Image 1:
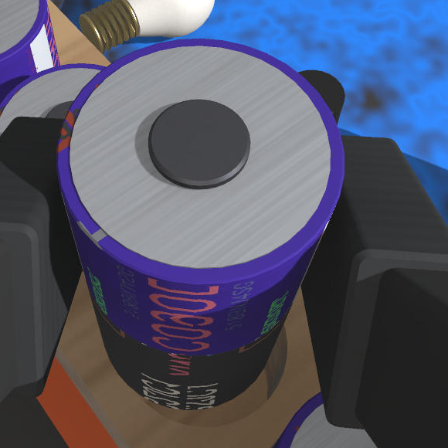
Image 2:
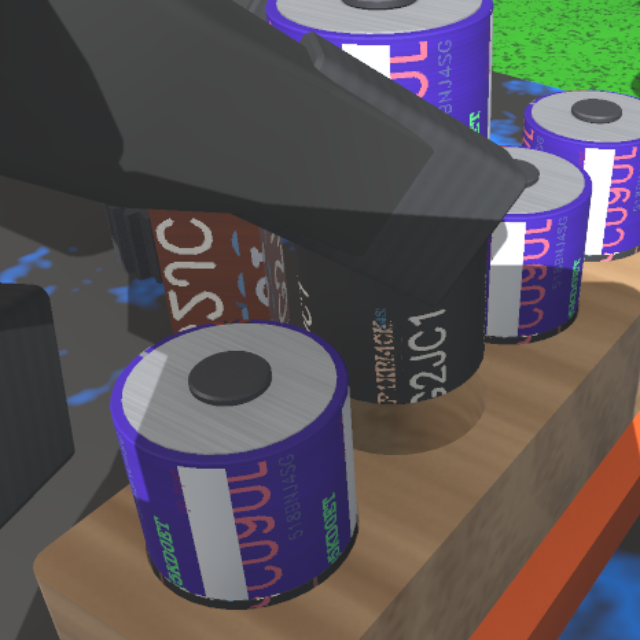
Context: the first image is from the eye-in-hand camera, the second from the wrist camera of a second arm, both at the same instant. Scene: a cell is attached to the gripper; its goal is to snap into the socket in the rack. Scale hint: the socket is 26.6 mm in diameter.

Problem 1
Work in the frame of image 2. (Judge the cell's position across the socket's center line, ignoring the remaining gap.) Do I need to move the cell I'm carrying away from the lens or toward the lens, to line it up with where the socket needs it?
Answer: I need to move it toward the lens.
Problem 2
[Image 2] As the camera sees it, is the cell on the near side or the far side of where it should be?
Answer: the far side
